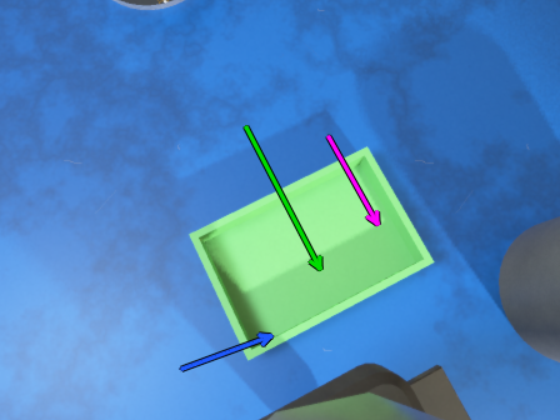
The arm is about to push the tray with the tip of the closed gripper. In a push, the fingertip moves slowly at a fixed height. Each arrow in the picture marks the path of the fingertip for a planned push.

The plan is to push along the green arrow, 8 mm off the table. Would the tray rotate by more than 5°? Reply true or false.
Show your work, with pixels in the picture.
The push goes from (246, 127) to (319, 268).
In the picture, it goes mostly down.
The center of mass is at (309, 251).
The push's line passes through the center of mass.
Pushing down, through the center of mass, slides it with almost no turn.
Answer: false
